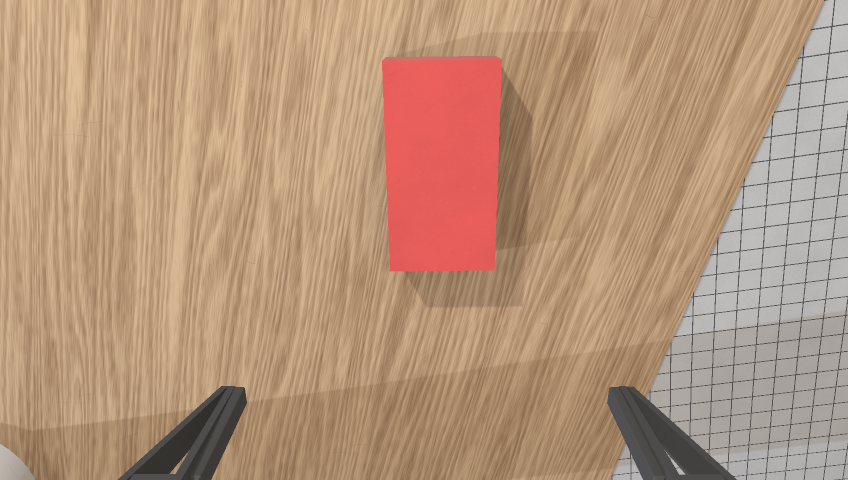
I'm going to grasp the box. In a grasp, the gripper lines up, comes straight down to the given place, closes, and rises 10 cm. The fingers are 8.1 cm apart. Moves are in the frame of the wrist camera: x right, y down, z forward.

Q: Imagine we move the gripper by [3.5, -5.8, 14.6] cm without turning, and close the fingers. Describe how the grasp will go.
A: A finger hits the box on the way in.

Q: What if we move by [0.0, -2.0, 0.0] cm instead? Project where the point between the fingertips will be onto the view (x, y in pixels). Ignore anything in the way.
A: [426, 304]
